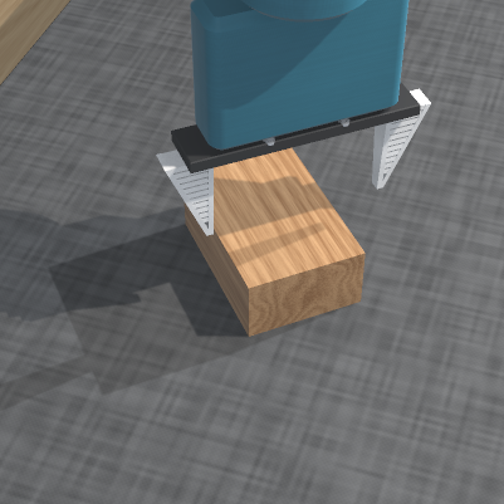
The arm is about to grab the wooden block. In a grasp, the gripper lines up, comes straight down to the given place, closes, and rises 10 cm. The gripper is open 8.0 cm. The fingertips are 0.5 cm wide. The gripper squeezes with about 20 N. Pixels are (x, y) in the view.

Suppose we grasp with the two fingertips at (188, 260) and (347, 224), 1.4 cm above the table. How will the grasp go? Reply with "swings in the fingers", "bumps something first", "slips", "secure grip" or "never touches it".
secure grip
